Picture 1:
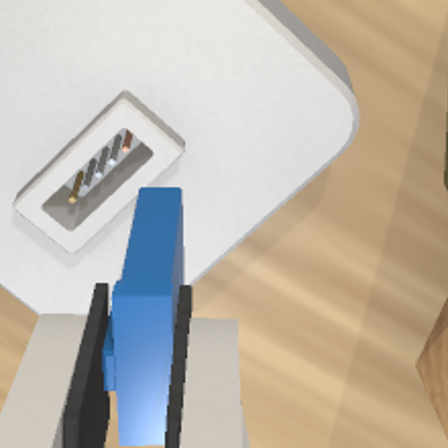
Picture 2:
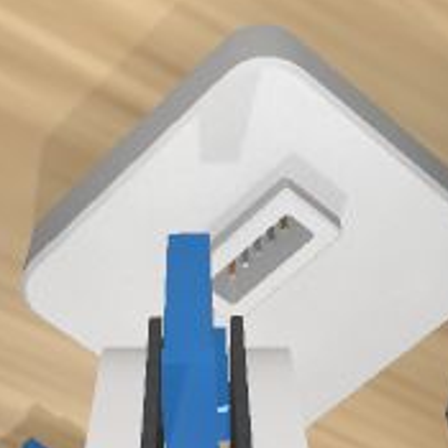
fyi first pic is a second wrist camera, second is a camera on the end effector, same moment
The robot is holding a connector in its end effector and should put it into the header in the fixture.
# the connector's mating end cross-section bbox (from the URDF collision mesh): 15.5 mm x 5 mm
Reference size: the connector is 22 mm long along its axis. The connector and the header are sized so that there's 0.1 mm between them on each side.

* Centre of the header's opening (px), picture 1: x=96, y=180
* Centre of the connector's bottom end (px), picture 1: x=162, y=245
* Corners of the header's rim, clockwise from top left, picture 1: x=39, y=207, x=124, y=126, x=155, y=153, x=70, y=233
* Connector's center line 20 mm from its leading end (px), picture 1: x=146, y=359
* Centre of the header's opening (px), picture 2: x=259, y=260
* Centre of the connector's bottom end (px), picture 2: x=191, y=284
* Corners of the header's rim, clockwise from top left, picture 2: x=204, y=285, x=287, y=212, x=316, y=235, x=232, y=306
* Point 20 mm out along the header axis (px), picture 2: x=270, y=373
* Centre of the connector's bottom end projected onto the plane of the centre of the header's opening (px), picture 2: x=191, y=240
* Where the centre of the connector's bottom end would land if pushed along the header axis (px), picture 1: x=167, y=206

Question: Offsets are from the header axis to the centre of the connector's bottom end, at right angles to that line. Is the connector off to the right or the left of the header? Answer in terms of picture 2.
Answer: It's off to the left.

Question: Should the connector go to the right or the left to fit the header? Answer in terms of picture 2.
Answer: It should go to the right.

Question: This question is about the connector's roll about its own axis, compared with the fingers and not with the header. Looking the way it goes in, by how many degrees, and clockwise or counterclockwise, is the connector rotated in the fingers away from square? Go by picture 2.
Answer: It's rotated 2° counterclockwise away from square.

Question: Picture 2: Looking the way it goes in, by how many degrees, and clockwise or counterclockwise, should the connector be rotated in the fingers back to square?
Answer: It should be rotated 2° clockwise back to square.

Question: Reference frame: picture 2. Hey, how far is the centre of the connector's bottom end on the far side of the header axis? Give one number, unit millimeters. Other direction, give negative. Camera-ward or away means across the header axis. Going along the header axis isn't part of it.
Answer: -4

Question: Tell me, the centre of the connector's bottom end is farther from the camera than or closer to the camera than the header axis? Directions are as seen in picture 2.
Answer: Closer

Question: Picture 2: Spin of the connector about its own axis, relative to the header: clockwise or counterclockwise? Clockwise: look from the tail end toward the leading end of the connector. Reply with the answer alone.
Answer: Counterclockwise
